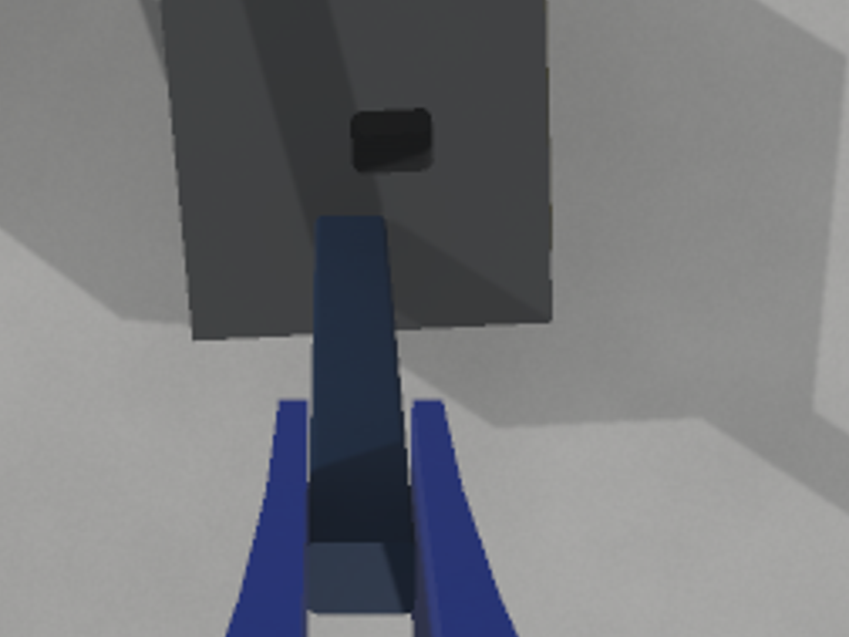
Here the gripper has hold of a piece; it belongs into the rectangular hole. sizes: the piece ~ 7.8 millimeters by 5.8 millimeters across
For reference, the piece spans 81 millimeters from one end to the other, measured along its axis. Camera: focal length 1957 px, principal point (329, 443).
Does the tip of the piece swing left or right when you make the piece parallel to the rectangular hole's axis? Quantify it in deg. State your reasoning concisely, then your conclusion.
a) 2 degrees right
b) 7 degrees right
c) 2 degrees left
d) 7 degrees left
Tip at (350, 241)
50 mm back along its center line: (356, 413)
If it were straight, that would be at (337, 398)
The difference has a component of 18.9 px right
At about 11.56 px/mm, that's 18.9 / 11.56 = 1.6 mm
Its rear end leans asin(1.6 / 50) = 2° that way, so its tip points left
=> a
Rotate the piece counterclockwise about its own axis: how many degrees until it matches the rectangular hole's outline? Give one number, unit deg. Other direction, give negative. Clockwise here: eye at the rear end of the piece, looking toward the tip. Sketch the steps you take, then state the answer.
Across its tip, its midline runs from (315, 241) to (385, 241)
Matched to the rectangular hole, that would run from (315, 243) to (385, 239)
So it's rolled about 4° clockwise
=> 4
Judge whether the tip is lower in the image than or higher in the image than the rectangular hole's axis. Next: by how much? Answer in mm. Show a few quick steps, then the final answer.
Tip at (350, 241), rectangular hole at (392, 141)
Gap along the axis ≈ 1.5 mm
Pushed straight in, it lands at (350, 238)
Its miss has a component of 96.8 px down in the image
Scale that way ≈ 8.91 px/mm
Offset = 96.8 / 8.91 = 10.9 mm
=> lower, 10.9 mm
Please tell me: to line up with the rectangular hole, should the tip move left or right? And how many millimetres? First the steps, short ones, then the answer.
Tip at (350, 241), rectangular hole at (392, 141)
Gap along the axis ≈ 1.5 mm
Pushed straight in, it lands at (350, 238)
Its miss has a component of 40.5 px left
Scale that way ≈ 9.11 px/mm
Offset = 40.5 / 9.11 = 4.4 mm
=> right, 4.4 mm
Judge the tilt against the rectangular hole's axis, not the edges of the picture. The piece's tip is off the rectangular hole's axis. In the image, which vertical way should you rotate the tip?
Down
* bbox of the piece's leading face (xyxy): [315, 216, 386, 266]
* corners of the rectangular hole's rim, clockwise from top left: (349, 112), (431, 107), (434, 170), (353, 174)
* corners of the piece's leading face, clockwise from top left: (315, 216), (386, 216), (385, 266), (315, 266)
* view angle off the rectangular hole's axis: 13 degrees
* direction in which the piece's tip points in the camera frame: [0.00, -0.39, 0.92]
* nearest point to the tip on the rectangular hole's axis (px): (392, 144)
